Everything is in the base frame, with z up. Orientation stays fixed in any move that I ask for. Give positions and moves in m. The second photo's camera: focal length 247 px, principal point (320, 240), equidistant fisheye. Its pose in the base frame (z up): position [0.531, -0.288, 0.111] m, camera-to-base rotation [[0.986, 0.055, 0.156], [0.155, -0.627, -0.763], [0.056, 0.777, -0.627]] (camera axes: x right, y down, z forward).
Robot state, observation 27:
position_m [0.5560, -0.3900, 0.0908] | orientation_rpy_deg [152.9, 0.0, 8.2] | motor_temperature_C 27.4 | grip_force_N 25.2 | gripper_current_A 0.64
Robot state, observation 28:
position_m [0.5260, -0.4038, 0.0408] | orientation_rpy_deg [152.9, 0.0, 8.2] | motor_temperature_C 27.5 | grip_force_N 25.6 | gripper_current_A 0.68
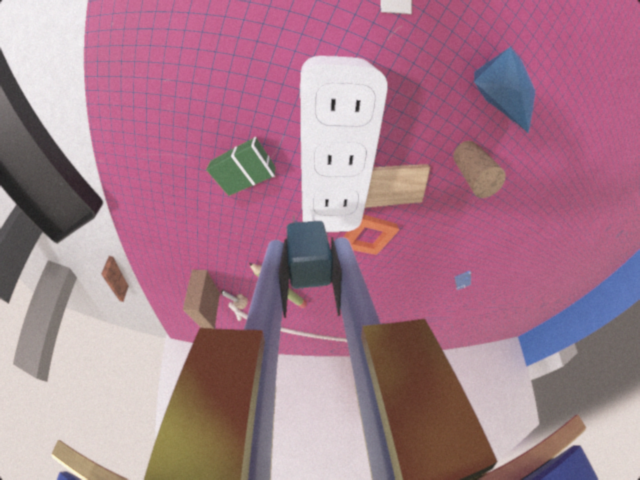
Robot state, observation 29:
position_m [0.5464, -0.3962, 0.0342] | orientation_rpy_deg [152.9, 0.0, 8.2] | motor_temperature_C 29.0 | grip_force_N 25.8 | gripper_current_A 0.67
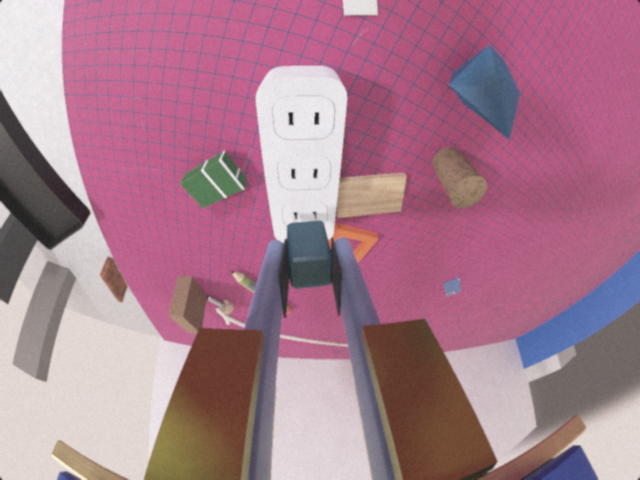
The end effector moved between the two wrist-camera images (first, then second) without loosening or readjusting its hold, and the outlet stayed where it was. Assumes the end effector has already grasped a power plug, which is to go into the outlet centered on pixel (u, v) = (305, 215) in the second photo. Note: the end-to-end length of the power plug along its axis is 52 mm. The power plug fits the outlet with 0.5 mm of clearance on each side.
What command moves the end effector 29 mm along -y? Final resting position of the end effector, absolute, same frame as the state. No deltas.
[0.5464, -0.4252, 0.0342]

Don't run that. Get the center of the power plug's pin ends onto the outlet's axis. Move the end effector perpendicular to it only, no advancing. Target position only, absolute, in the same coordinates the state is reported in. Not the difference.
[0.5475, -0.3961, 0.0342]
